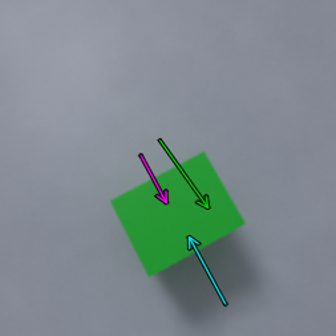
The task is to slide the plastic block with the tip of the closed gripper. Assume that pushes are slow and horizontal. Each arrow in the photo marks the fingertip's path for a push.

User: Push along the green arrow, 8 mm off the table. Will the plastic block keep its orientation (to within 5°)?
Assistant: No
